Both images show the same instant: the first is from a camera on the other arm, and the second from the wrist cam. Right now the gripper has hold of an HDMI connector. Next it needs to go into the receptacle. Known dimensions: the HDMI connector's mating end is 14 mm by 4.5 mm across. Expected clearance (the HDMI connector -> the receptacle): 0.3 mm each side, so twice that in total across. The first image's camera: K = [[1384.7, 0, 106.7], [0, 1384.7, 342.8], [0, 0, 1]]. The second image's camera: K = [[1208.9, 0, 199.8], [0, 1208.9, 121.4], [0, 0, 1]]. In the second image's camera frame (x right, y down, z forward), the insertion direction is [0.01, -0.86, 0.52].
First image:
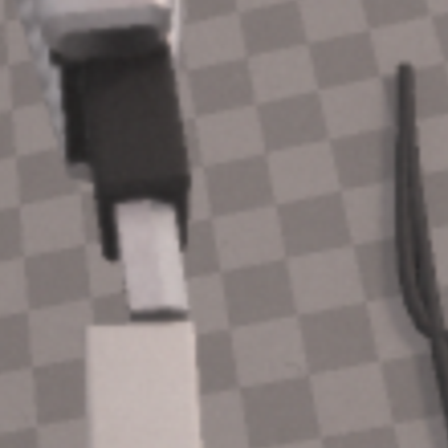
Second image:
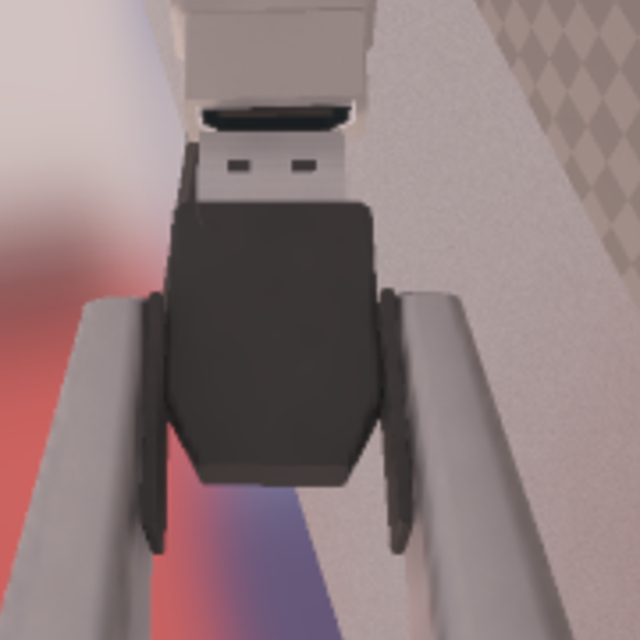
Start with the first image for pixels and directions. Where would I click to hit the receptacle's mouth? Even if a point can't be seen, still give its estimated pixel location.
(139, 354)
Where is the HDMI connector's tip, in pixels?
(159, 332)
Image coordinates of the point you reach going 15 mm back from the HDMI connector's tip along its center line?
(134, 158)
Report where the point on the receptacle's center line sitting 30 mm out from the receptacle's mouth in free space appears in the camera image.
(124, 16)
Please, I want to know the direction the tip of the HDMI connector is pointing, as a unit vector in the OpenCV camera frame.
[0.13, 0.96, -0.24]
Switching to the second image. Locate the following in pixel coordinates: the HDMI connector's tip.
(271, 142)
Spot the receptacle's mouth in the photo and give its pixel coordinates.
(276, 119)
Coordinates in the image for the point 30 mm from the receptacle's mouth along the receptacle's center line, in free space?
(285, 420)
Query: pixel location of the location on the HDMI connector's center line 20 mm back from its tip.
(272, 326)
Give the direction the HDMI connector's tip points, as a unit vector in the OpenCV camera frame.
[0.03, -0.81, 0.59]
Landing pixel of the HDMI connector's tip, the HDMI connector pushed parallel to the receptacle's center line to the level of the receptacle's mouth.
(271, 128)
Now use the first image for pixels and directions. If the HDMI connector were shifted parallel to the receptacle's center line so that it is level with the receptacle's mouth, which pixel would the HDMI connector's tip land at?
(160, 351)
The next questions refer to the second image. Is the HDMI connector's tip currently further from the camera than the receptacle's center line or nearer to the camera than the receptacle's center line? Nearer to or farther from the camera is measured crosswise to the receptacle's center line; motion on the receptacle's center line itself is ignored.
further
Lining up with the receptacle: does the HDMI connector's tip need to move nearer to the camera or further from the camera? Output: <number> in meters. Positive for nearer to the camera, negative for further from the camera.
0.002
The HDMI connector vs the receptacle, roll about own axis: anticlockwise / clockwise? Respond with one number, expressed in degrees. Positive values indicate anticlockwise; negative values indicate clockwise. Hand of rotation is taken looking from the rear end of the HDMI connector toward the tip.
0
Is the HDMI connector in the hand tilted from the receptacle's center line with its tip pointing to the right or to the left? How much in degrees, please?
1° right
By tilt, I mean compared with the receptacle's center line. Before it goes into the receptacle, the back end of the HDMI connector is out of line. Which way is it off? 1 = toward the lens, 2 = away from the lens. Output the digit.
1
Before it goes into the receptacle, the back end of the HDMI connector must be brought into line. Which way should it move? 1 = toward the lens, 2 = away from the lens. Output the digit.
2
